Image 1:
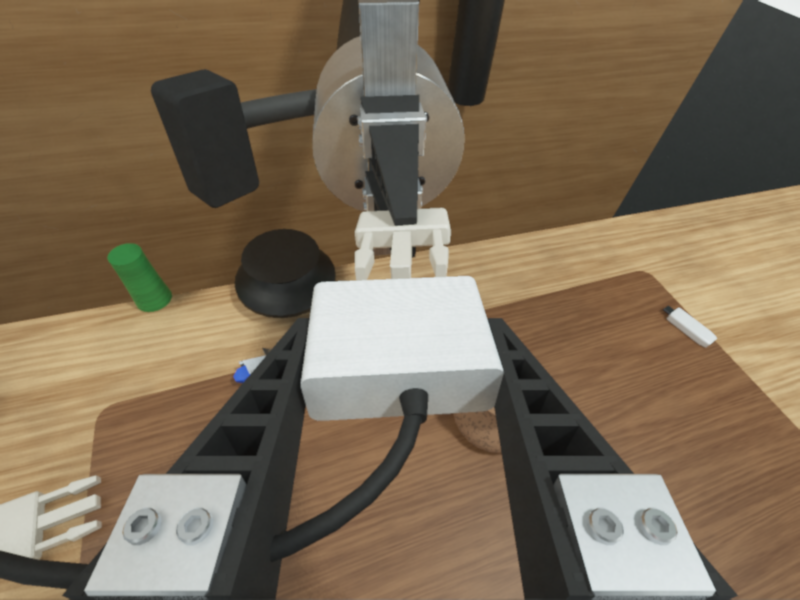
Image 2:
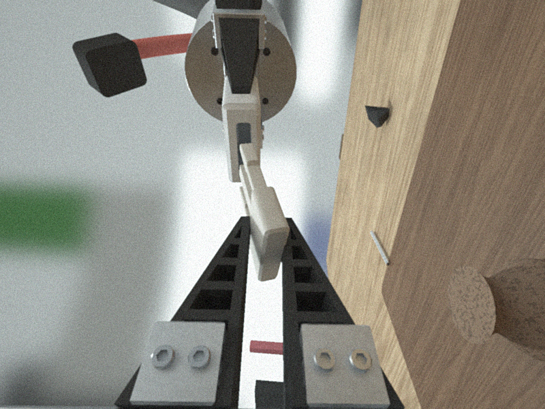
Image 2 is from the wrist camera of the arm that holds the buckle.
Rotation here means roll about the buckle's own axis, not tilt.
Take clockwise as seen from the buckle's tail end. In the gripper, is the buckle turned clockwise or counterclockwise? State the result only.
clockwise
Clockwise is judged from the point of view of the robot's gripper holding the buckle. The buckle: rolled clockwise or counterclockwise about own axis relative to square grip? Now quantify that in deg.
4 deg clockwise
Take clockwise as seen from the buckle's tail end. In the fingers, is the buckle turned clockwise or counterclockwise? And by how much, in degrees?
4 deg clockwise
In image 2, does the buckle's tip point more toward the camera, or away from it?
away
